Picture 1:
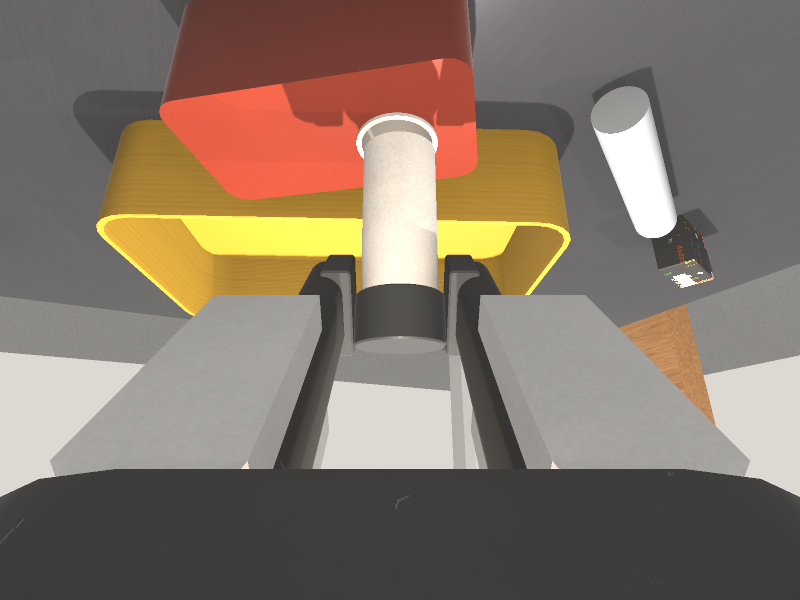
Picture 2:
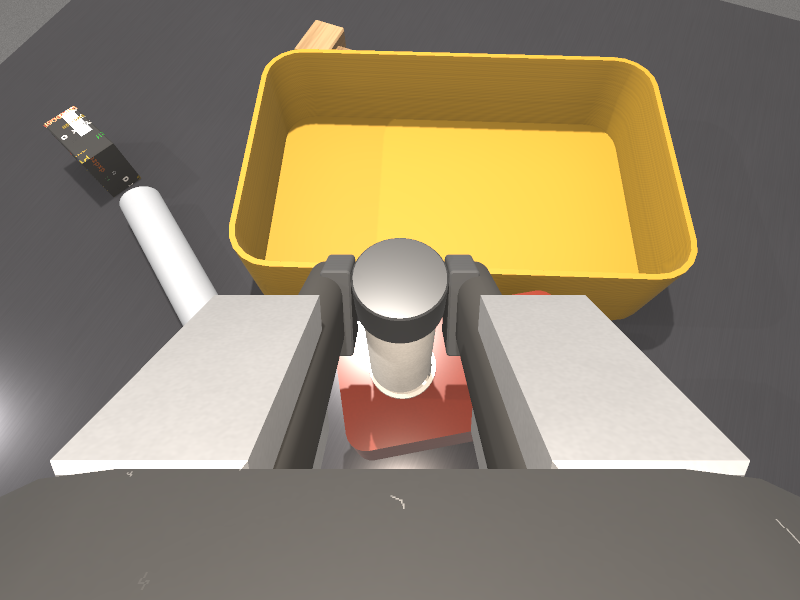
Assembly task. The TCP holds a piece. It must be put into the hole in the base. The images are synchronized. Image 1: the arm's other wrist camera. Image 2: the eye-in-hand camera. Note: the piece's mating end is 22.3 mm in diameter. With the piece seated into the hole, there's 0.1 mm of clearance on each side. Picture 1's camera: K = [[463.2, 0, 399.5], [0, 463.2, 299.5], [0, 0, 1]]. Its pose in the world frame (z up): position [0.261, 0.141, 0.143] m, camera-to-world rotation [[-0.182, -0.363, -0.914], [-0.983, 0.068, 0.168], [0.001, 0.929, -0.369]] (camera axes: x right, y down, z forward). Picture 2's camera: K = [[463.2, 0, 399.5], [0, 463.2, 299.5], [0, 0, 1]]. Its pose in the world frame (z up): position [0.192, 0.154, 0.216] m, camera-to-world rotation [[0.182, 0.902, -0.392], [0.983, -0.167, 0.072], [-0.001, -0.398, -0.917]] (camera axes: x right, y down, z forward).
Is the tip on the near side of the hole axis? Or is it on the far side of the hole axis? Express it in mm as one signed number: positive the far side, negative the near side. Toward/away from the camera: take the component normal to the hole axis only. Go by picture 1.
-0.6

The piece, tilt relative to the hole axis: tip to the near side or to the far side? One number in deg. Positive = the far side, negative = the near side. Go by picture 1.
-6

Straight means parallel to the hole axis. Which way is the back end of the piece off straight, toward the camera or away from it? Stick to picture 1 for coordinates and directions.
Away from the camera, by 6°.
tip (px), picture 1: (399, 153)
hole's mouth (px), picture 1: (397, 145)
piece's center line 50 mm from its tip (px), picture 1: (399, 307)
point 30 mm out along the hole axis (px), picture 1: (396, 227)
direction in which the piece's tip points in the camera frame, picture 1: [0.00, -0.96, 0.27]
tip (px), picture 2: (400, 363)
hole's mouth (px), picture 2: (402, 364)
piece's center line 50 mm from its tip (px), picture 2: (400, 297)
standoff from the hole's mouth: 3.6 mm
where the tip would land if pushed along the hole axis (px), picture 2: (400, 366)
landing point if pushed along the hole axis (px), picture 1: (399, 144)

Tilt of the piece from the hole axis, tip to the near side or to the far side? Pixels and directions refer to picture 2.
near side

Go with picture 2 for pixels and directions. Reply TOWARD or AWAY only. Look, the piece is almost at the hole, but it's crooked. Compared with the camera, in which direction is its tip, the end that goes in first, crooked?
TOWARD

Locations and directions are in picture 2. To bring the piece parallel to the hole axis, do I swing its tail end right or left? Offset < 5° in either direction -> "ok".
ok
